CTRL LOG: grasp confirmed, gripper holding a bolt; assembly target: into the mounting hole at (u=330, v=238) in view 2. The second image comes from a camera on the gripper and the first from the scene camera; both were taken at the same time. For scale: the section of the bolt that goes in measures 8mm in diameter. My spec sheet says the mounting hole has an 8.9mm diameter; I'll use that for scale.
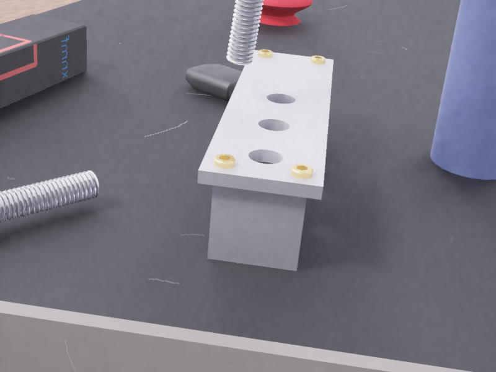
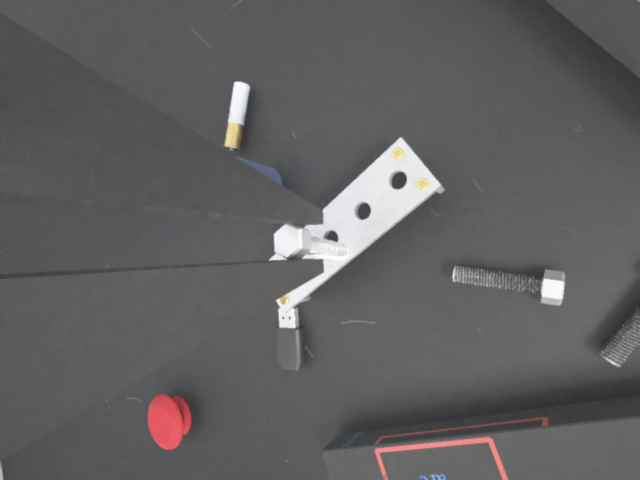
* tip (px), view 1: [239, 60]
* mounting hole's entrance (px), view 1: [280, 98]
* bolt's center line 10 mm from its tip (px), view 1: [245, 27]
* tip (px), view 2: [341, 252]
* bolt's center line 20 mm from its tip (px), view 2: [319, 247]
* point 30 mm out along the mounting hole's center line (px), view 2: [297, 237]
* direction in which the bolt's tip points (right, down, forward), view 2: [0.52, 0.13, 0.85]
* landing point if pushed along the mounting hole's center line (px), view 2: [353, 251]
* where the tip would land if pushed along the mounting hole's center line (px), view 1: [236, 100]
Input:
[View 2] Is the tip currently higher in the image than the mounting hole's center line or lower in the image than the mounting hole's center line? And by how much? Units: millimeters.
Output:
6.5 mm lower
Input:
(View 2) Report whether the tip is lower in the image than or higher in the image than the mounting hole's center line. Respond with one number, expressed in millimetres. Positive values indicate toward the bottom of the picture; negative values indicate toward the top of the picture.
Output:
6.5
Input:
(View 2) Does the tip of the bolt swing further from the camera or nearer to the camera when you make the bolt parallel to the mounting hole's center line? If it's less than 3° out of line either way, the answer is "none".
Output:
none
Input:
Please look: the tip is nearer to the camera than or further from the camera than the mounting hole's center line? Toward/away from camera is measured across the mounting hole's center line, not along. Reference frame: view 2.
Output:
nearer
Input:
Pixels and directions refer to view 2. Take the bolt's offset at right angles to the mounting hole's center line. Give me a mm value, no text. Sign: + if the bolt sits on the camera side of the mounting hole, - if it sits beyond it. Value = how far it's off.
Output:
12.9
